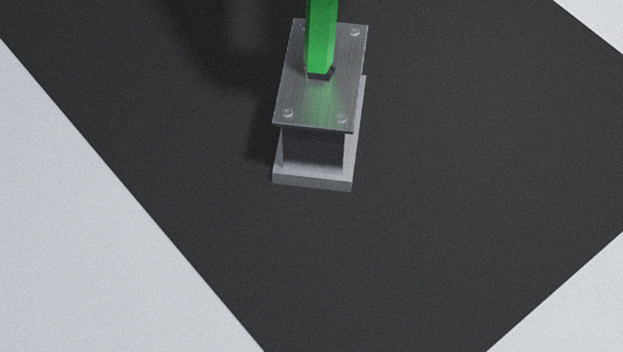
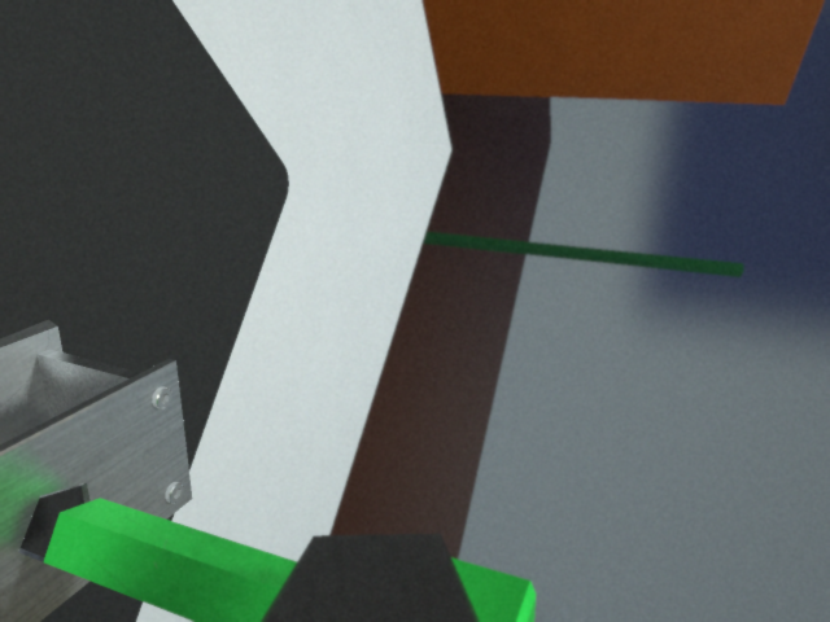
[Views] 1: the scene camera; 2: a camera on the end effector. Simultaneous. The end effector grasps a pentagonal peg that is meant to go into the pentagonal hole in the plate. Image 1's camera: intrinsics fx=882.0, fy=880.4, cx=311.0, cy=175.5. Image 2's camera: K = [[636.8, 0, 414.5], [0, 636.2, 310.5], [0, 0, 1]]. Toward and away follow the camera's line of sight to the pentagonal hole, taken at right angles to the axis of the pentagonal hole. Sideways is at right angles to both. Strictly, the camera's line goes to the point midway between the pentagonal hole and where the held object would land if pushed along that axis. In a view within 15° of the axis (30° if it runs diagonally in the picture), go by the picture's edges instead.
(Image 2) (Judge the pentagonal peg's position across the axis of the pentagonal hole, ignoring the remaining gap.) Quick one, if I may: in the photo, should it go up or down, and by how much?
Up, 1 mm
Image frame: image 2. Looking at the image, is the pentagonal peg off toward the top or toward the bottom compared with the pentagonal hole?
It's off toward the bottom of the image.
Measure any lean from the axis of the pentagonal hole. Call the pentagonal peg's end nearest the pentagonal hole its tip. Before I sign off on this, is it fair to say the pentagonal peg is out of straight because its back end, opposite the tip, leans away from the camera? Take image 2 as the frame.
No
